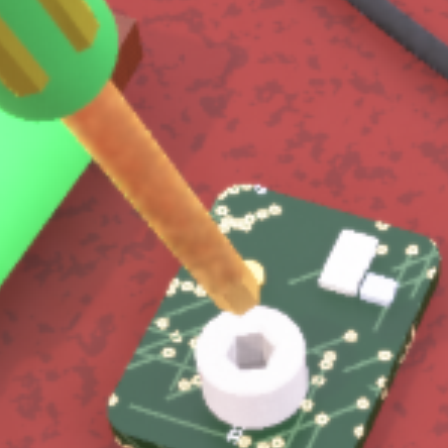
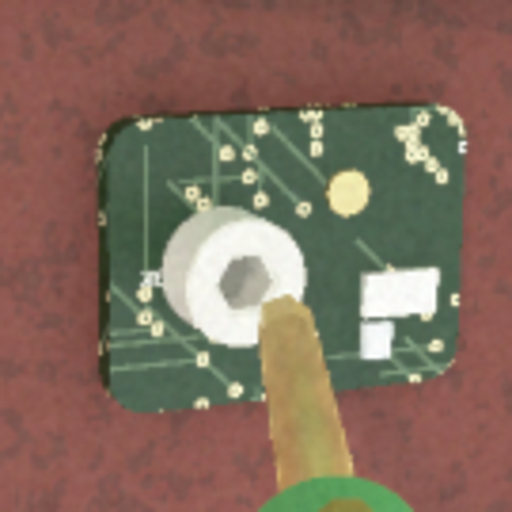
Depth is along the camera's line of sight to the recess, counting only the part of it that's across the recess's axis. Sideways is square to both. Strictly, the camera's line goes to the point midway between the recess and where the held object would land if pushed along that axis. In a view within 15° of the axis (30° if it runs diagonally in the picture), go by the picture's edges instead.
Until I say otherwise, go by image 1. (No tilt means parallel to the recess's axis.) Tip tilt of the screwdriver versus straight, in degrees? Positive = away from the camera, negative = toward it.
+18°
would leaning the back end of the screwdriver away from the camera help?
yes
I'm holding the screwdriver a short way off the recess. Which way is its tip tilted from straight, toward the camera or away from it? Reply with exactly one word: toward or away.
away
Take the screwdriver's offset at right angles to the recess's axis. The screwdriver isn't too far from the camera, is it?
No, it isn't.
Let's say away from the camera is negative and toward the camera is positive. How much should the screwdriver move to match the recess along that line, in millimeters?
-1.7 mm
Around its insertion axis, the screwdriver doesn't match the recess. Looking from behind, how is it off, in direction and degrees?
Counter-clockwise by 22°
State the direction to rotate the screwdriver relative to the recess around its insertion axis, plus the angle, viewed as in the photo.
clockwise, 22°
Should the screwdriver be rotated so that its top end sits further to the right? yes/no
yes
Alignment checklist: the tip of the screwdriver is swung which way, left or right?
right
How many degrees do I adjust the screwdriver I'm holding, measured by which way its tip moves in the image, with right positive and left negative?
-11°
